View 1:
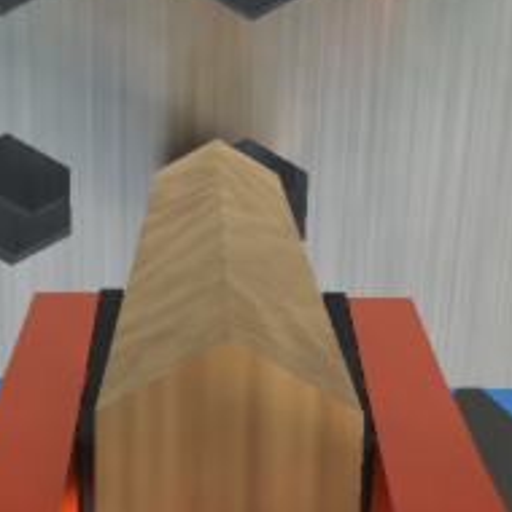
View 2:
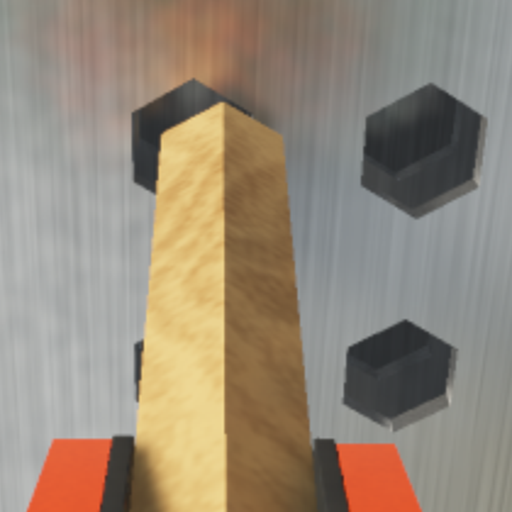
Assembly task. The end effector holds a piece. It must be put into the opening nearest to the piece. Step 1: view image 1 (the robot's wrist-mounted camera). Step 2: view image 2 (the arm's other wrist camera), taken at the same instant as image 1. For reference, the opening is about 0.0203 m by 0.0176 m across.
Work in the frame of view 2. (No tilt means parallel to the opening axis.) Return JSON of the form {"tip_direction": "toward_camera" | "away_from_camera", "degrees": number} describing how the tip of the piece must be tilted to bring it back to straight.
{"tip_direction": "away_from_camera", "degrees": 10}

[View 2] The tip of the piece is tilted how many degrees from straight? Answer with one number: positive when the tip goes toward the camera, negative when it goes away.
+10°

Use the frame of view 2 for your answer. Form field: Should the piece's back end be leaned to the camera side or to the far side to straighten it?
The back end should be leaned 10° to the camera side.

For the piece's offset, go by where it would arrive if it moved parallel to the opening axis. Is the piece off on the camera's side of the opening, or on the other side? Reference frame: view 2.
the other side

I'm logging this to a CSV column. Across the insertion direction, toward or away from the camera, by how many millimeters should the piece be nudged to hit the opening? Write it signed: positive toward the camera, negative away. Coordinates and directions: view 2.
1.3

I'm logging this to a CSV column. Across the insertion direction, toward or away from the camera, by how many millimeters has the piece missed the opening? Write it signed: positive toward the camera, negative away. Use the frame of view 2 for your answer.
-1.3

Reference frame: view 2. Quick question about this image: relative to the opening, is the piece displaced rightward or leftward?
It's displaced rightward.
